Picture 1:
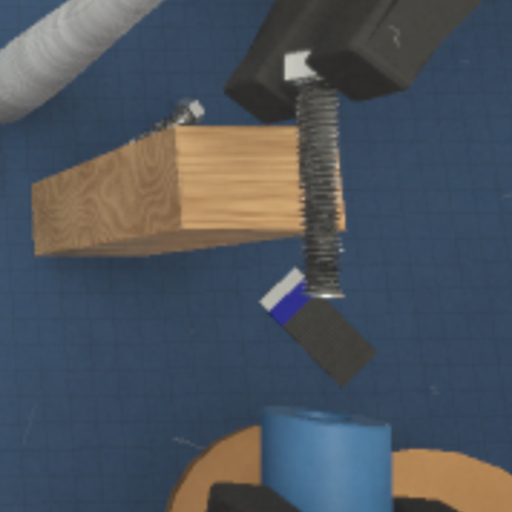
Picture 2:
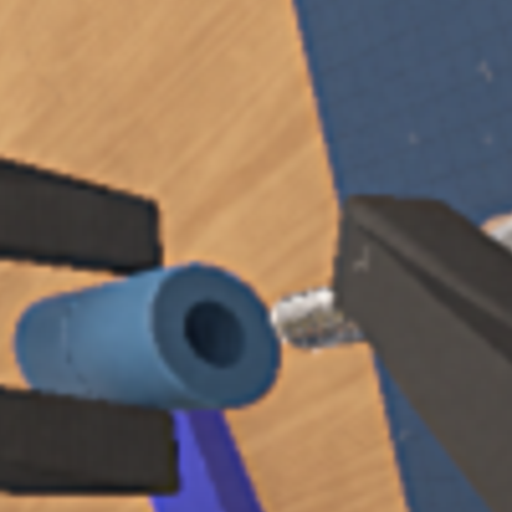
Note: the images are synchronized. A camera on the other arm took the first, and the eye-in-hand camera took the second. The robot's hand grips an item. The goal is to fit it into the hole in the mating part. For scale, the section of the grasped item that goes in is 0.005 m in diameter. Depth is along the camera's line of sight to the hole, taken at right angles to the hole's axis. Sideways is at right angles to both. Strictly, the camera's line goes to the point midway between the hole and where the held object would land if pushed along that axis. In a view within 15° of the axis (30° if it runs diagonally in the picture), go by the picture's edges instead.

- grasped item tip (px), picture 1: [322, 296]
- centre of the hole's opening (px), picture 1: [322, 415]
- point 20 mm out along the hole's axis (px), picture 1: [321, 270]
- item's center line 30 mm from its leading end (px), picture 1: [315, 85]
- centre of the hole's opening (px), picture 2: [215, 333]
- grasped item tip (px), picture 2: [297, 322]
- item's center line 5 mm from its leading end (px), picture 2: [326, 317]
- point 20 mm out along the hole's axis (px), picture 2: [319, 319]
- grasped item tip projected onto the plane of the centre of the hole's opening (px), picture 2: [214, 334]
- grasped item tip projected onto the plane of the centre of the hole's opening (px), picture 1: [323, 415]
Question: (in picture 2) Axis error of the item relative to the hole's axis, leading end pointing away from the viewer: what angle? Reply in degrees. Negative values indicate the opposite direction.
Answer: -0.2
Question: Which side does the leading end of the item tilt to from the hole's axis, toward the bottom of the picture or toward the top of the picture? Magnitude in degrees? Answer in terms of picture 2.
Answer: down, 1.5°
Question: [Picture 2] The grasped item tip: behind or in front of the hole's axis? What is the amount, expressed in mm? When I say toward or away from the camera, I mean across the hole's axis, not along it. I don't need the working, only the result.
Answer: in front, 0.1 mm
